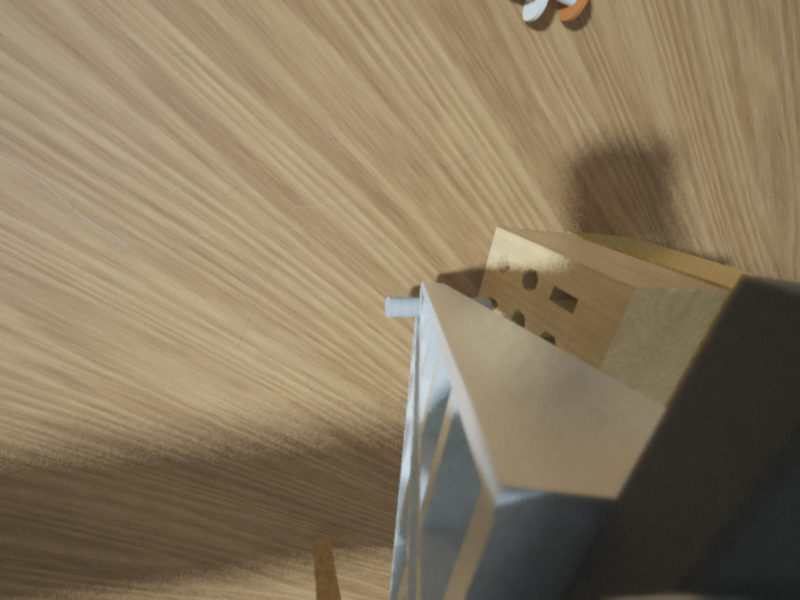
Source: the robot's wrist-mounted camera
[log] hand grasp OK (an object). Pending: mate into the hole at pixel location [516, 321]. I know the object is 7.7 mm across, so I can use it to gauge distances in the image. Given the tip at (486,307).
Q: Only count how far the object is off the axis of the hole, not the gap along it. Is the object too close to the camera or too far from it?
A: Too far

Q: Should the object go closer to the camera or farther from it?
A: Closer

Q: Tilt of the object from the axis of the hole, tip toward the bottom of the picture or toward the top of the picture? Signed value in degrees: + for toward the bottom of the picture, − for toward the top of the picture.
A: 0

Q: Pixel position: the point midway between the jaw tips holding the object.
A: (429,300)

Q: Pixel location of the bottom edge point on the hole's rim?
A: (516,331)

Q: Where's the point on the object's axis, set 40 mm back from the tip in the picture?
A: (398,307)

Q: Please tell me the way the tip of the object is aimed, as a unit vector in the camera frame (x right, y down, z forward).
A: [0.94, 0.01, 0.33]

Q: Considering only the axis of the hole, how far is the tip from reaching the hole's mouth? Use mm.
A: 7 mm

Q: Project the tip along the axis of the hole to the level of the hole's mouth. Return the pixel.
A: (501,307)

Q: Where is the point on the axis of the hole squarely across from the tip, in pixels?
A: (501,321)

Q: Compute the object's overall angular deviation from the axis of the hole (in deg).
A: 0°
